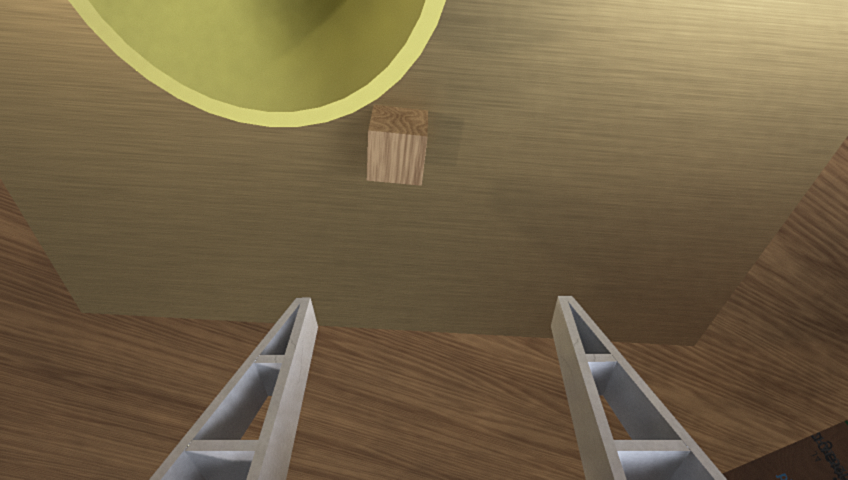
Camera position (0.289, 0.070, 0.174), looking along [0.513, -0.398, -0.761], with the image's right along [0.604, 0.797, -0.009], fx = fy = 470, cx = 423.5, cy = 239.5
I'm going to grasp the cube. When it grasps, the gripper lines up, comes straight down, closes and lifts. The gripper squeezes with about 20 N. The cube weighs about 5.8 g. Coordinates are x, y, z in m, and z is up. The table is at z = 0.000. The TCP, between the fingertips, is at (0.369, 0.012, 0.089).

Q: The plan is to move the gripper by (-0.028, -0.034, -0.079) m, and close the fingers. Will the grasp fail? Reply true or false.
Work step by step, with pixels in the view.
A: Open fingertips: (242, 159) and (405, 157)
Their height above the table: 0.010 m
Way in: a finger hits the cube at (405, 183).
Answer: true
